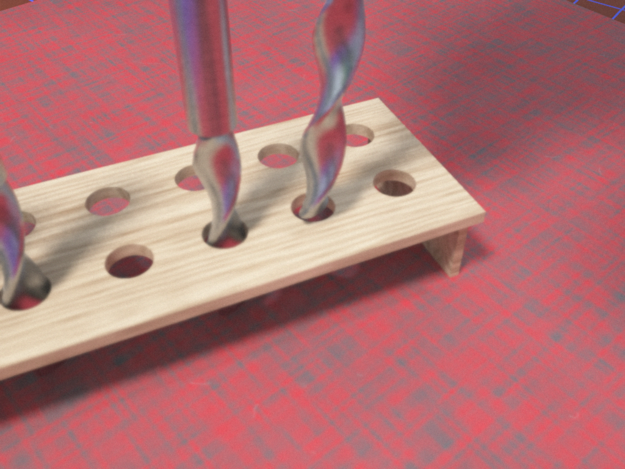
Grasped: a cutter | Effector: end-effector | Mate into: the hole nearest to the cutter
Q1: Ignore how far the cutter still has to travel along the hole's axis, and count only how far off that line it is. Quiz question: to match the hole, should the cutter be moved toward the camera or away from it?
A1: Away from it
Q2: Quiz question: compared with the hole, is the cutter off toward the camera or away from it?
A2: Toward it
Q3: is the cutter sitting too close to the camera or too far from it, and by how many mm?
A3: too close to the camera, 3.7 mm
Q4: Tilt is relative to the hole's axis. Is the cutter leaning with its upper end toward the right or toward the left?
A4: Its upper end is leaning toward the right.
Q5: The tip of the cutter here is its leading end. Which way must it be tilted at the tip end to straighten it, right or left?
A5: right
